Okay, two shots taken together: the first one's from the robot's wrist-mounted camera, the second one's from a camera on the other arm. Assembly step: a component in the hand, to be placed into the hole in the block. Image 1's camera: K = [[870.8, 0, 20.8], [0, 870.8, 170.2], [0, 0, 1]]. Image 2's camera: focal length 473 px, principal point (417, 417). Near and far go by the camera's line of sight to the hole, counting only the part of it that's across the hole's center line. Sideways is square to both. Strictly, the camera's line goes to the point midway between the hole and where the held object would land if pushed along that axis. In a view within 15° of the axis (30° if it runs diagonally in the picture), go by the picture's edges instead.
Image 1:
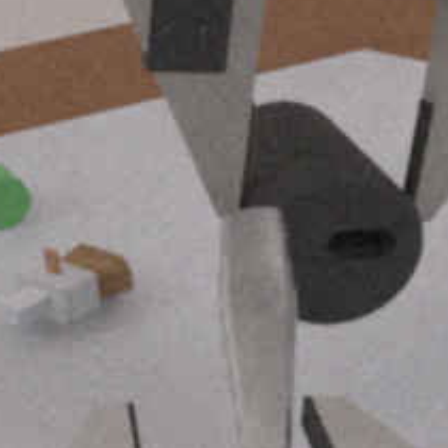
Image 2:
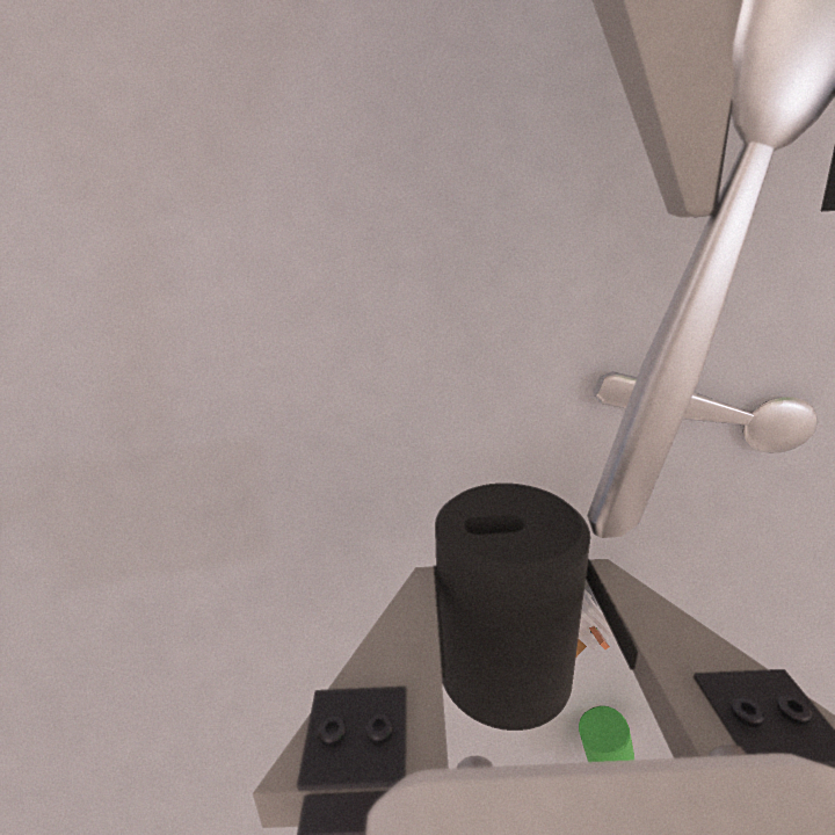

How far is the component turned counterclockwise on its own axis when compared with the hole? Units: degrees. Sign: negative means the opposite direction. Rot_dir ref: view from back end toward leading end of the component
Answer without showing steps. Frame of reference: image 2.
+14
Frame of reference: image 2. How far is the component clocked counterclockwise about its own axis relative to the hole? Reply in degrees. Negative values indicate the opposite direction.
+14
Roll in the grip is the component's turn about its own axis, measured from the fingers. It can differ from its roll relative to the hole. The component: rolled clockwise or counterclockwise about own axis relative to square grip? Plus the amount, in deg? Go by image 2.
12 degrees counterclockwise
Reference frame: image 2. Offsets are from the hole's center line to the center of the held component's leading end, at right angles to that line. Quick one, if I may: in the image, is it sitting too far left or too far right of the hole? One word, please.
right
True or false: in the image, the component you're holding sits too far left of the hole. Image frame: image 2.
False
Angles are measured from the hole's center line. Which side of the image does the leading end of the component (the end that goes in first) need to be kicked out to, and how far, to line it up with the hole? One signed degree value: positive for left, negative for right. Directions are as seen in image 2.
-11°
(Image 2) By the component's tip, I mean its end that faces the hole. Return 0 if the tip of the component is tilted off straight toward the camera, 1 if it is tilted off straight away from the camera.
0
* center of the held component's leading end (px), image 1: (252, 215)
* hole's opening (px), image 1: (361, 245)
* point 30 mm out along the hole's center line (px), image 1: (419, 317)
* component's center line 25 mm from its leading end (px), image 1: (255, 269)
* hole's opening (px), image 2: (493, 524)
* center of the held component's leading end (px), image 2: (607, 532)
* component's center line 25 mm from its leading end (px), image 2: (645, 436)
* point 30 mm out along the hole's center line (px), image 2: (497, 412)
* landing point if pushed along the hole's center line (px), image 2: (607, 538)
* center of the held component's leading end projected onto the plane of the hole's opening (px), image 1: (250, 212)
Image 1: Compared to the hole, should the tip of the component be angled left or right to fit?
Left.
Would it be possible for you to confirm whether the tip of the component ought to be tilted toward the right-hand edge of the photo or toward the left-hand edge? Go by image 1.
It ought to be tilted toward the left-hand edge.
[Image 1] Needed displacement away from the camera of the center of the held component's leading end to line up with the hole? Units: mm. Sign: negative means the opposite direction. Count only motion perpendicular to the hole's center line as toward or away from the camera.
+21.3
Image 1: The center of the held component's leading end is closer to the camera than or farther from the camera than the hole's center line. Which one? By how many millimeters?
21.3 mm closer
